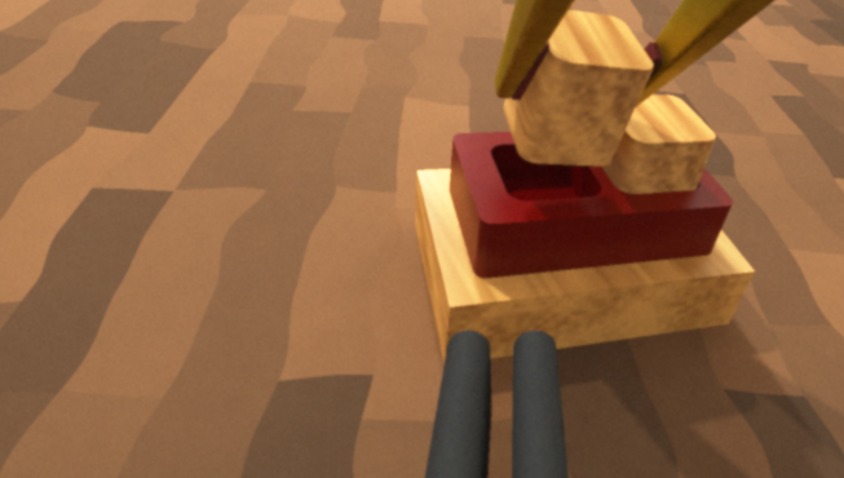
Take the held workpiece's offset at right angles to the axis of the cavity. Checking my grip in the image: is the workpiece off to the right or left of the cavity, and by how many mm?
Right, 1.1 mm
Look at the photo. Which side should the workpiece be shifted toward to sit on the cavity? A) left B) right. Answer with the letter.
A
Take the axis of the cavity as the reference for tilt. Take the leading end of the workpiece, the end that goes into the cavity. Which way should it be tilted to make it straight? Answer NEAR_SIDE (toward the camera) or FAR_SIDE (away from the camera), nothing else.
NEAR_SIDE
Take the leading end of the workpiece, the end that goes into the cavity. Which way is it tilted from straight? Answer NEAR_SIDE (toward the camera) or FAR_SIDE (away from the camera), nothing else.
FAR_SIDE
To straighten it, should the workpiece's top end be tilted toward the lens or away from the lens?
Away from the lens, 4 degrees.
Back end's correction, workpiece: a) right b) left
b
